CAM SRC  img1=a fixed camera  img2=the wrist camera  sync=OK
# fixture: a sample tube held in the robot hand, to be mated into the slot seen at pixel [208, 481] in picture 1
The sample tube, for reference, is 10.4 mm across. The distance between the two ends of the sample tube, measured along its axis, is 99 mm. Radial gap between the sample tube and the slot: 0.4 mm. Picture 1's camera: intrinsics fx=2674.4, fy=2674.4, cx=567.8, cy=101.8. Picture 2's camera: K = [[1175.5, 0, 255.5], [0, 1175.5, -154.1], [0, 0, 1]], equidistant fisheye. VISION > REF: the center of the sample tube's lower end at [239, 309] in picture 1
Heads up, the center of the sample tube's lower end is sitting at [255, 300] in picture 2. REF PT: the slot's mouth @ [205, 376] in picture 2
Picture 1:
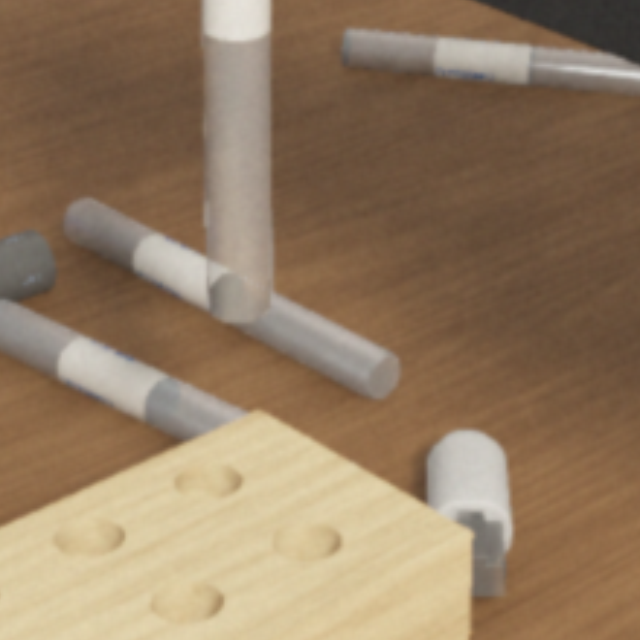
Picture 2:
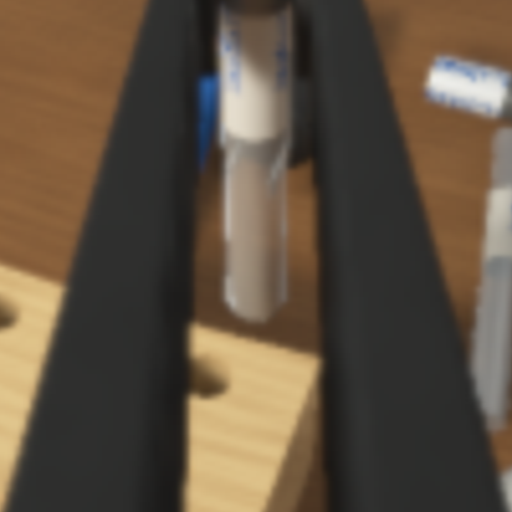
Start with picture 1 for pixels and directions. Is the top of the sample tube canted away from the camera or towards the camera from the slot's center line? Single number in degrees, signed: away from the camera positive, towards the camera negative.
0
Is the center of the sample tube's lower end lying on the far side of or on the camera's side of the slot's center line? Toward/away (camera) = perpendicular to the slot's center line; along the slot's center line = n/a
far side
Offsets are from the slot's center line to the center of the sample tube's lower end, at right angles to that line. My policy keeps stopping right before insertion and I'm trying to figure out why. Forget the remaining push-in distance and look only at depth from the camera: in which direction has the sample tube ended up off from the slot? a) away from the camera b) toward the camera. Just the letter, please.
a
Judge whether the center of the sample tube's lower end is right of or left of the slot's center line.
right
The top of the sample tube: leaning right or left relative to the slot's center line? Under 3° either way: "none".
none
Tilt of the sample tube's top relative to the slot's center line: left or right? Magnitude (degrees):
0°
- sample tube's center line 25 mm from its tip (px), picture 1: [238, 170]
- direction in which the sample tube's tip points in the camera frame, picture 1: [-0.04, 0.91, 0.41]
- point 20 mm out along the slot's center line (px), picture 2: [202, 321]
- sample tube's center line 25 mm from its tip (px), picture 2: [255, 216]
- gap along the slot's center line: 26.9 mm
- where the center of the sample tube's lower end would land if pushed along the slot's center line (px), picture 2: [255, 376]
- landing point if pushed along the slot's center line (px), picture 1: [241, 452]
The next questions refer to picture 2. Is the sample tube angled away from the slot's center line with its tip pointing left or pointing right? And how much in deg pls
0°
